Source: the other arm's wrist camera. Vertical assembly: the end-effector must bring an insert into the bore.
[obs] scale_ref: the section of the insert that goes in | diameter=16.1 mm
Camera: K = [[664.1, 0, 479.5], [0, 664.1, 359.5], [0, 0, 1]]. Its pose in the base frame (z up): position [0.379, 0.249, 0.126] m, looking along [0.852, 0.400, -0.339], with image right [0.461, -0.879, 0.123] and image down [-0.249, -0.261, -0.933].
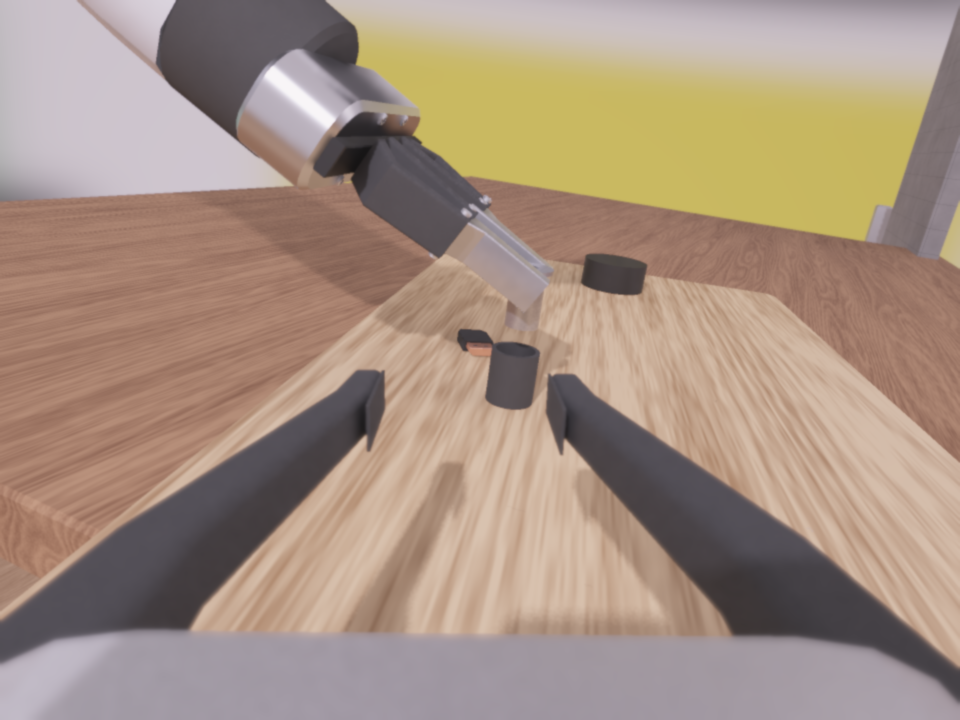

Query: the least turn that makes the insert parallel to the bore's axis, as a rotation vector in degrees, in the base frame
[0, 0, 0]
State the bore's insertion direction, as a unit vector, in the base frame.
[0.00, 0.00, -1.00]
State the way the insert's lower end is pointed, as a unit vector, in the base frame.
[0.00, 0.00, -1.00]
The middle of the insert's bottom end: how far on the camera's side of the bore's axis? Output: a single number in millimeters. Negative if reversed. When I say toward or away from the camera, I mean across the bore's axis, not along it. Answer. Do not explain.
0.8
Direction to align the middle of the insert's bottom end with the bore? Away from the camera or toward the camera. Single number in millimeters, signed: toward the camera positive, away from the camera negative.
-0.8
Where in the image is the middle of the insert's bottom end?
(521, 325)
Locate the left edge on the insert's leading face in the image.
(504, 323)
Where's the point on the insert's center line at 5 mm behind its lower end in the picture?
(522, 315)
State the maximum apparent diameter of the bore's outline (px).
40
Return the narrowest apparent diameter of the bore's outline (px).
13
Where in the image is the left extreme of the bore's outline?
(496, 346)
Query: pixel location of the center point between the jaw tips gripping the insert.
(539, 288)
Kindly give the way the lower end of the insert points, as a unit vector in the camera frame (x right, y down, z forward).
[-0.12, 0.93, 0.34]
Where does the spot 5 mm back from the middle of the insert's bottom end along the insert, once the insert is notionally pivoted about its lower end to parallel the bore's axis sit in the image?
(522, 315)
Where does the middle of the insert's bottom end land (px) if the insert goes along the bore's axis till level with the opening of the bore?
(517, 350)
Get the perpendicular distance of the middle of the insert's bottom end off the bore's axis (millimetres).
1.1
